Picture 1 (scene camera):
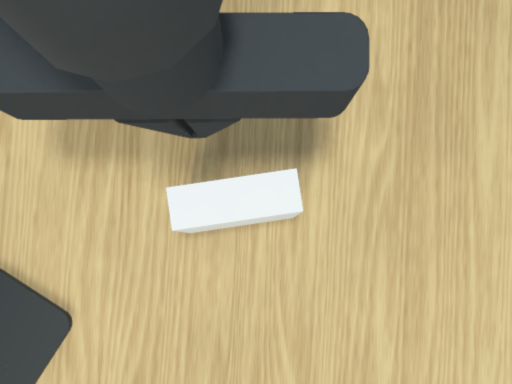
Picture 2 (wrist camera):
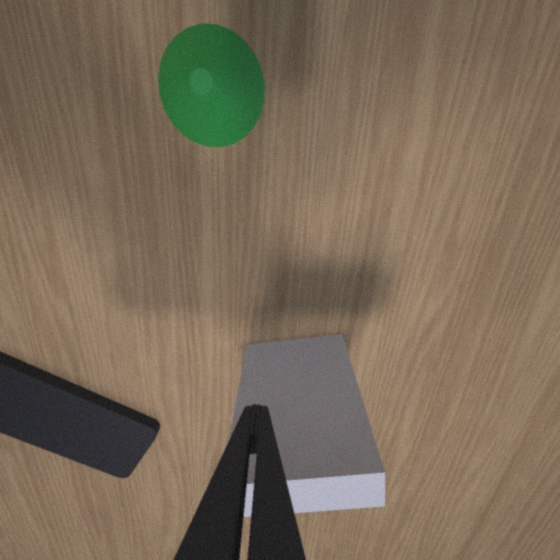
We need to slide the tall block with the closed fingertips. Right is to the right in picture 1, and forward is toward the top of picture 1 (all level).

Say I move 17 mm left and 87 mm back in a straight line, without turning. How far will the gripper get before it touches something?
About 25 mm
